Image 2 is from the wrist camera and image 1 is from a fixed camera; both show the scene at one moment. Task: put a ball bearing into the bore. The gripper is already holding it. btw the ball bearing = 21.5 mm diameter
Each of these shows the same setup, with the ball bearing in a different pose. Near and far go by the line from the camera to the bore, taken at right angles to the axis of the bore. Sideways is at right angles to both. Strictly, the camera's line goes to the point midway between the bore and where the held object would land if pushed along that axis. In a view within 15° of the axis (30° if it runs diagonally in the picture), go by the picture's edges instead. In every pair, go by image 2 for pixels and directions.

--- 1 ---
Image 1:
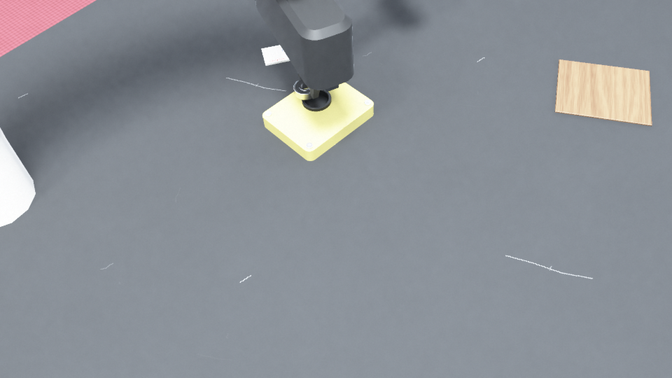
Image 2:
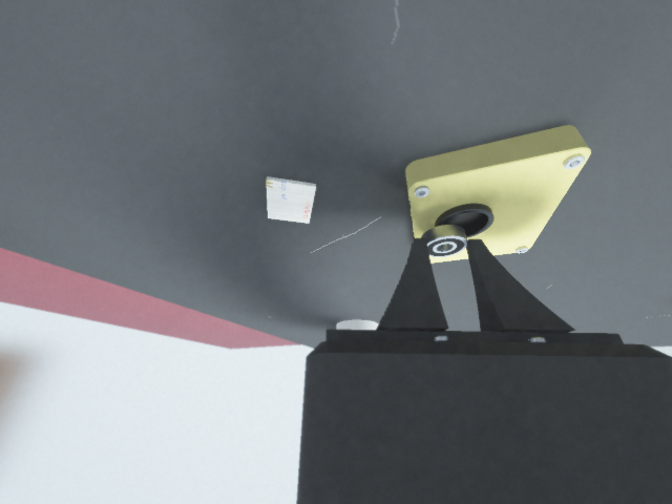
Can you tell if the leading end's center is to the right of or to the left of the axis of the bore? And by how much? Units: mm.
Left, 11 mm
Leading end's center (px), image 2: [442, 236]
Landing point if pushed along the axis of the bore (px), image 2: [441, 232]
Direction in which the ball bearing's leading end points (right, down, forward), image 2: [0.02, -0.88, 0.48]

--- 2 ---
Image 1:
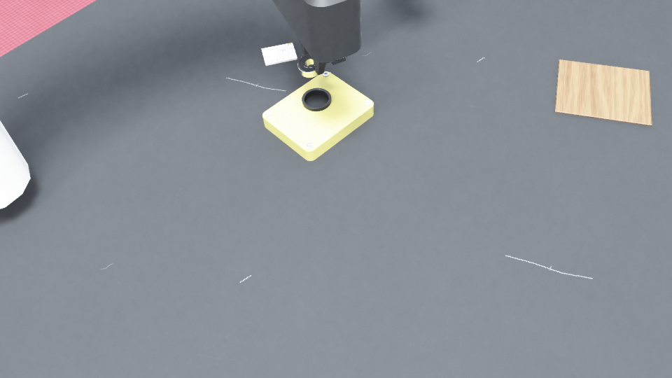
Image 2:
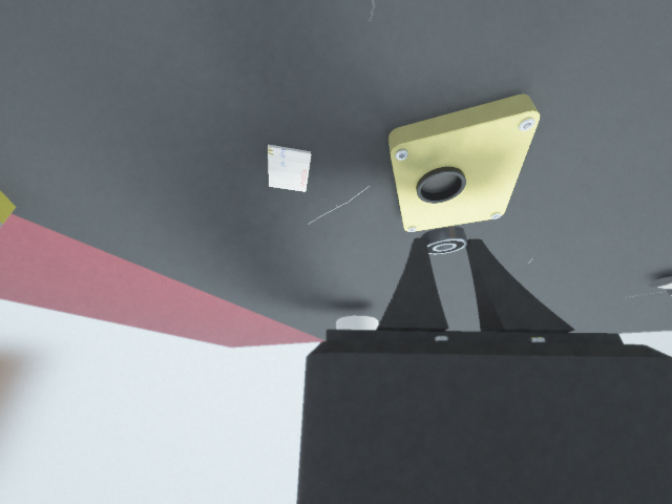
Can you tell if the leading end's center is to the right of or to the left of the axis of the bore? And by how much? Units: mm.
Left, 5 mm
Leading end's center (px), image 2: [442, 235]
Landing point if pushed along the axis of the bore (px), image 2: [431, 188]
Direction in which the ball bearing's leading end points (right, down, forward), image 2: [-0.04, -0.94, 0.34]

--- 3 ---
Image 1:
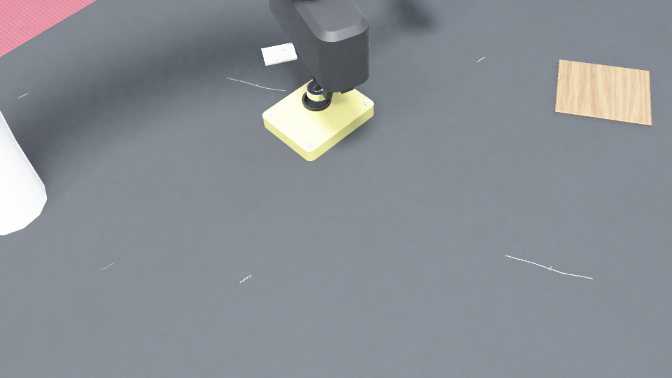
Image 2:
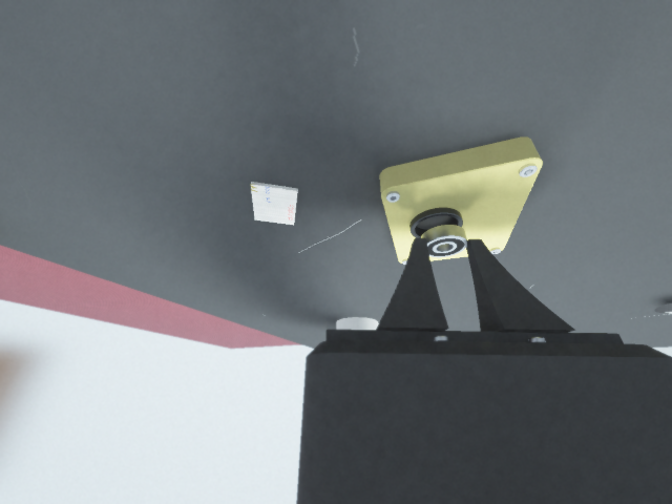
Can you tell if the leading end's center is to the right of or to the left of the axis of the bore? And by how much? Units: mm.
Right, 2 mm
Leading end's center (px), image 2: [442, 236]
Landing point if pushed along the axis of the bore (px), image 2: [440, 226]
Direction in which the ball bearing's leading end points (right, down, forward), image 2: [0.03, -0.87, 0.48]

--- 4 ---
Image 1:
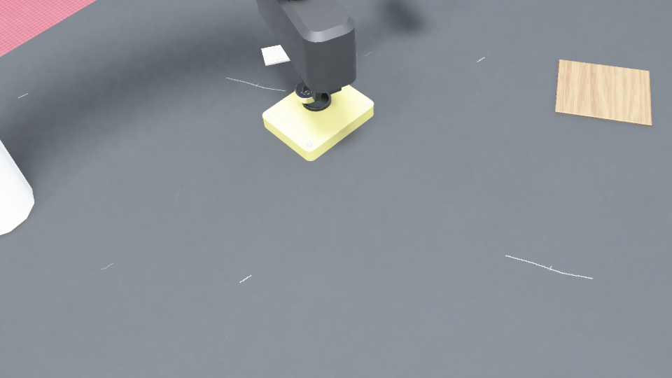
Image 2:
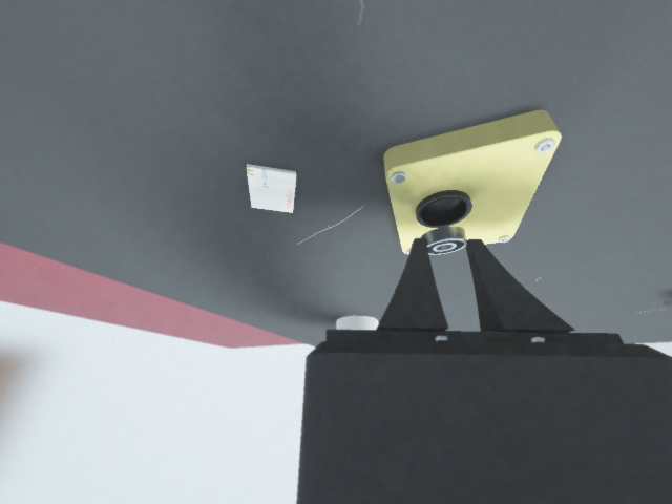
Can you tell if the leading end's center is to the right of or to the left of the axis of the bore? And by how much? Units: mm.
Left, 3 mm
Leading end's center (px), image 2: [441, 235]
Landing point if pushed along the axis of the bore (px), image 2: [439, 221]
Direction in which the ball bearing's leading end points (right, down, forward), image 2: [-0.05, -0.93, 0.36]

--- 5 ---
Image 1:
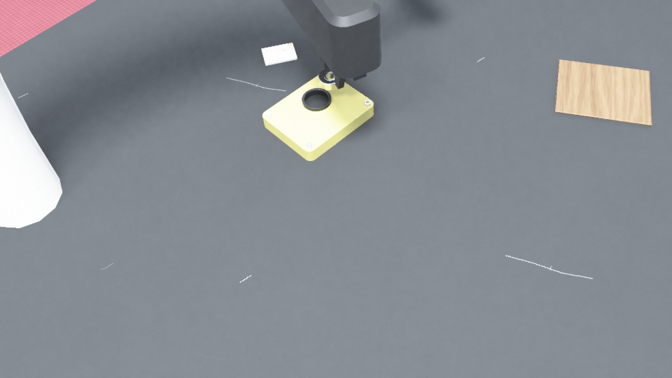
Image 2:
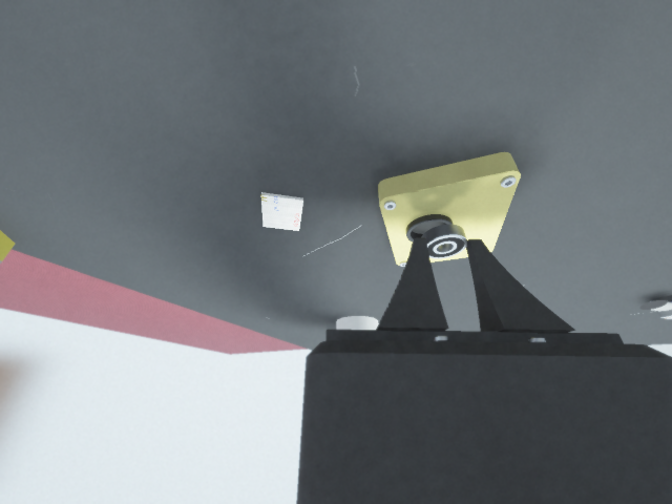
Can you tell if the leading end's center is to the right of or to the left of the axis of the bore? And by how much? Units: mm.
Right, 6 mm
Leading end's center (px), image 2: [441, 237]
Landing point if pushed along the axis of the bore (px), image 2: [437, 217]
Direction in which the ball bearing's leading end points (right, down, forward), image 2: [-0.01, -0.84, 0.54]

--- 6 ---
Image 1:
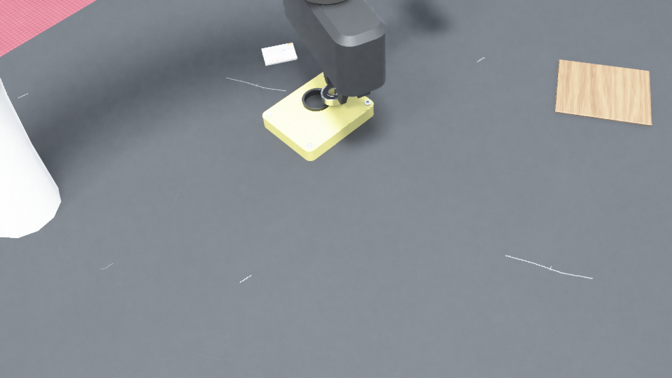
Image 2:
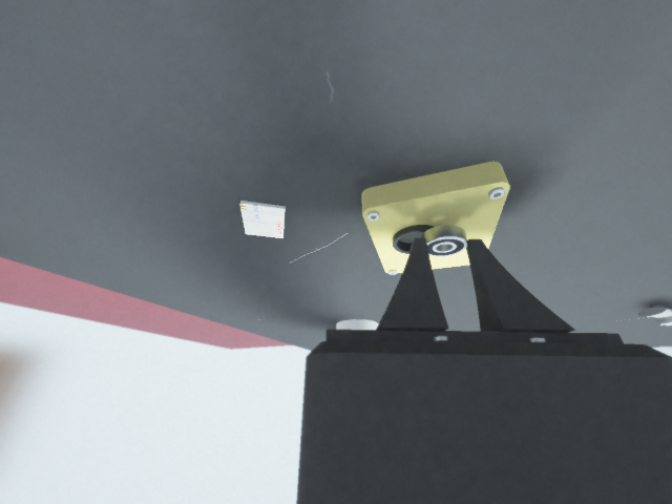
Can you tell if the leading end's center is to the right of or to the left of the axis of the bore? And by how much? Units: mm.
Right, 14 mm
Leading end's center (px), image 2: [442, 236]
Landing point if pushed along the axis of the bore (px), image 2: [441, 231]
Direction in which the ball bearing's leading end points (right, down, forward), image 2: [0.06, -0.89, 0.45]
